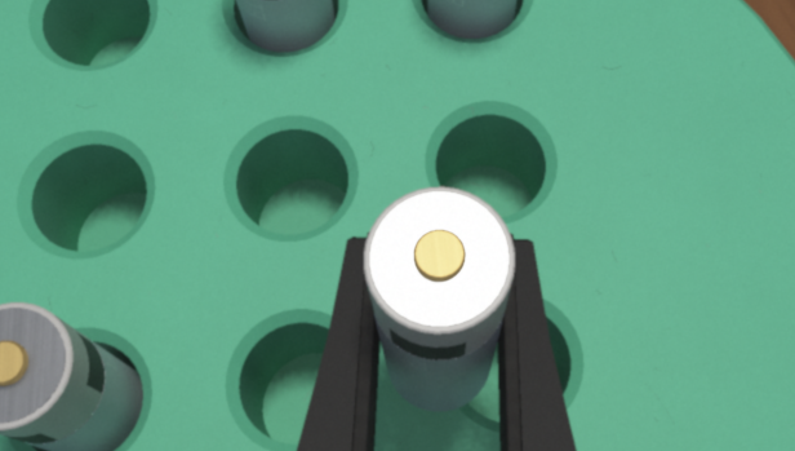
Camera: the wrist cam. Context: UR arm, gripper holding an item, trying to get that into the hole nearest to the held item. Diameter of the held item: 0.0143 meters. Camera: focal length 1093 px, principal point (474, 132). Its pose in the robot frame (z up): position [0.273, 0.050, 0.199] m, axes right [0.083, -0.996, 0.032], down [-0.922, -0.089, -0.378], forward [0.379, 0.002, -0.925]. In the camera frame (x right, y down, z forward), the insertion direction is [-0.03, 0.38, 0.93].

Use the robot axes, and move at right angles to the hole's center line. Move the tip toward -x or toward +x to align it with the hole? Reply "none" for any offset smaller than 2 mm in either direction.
none
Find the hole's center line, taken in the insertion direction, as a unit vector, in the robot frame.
[0.00, 0.00, -1.00]
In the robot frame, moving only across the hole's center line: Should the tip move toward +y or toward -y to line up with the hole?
-y
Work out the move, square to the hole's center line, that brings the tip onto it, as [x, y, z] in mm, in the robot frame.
[0.9, -10.1, 0.0]
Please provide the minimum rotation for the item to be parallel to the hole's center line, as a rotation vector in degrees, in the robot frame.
[0, 0, 0]
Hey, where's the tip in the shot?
(439, 358)
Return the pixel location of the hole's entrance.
(512, 360)
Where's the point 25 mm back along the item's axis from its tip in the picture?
(439, 317)
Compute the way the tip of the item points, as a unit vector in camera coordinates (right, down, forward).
[-0.03, 0.38, 0.92]
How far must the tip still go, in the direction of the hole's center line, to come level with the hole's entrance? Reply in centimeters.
Can't tell exactly from nearly end-on: roughly 0 to 0.4 cm. A look from the side would settle it.
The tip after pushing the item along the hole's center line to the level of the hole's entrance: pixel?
(439, 360)
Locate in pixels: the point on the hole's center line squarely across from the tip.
(513, 358)
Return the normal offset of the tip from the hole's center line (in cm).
1.0
